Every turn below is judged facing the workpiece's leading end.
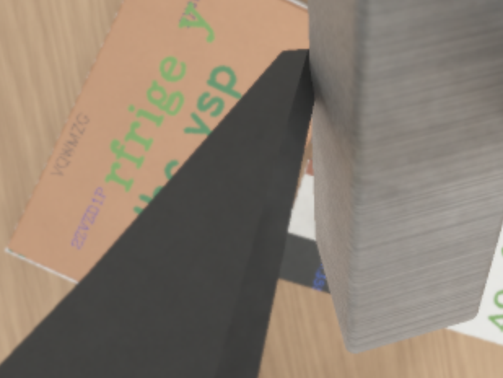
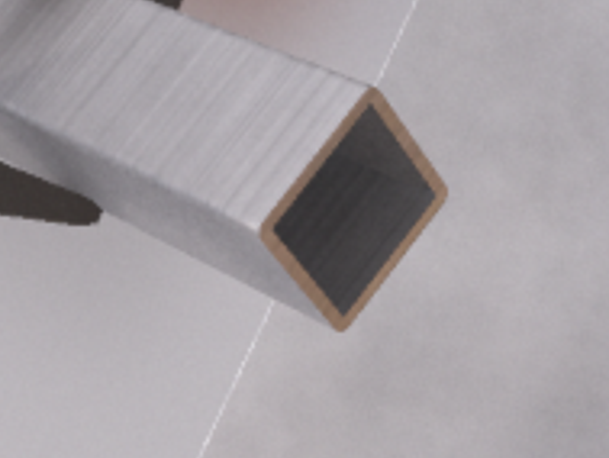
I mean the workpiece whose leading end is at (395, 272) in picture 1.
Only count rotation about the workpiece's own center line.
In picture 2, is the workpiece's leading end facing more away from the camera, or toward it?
toward
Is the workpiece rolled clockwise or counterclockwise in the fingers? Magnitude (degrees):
clockwise, 16°
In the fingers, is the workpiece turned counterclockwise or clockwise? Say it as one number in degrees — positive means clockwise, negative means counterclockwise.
16
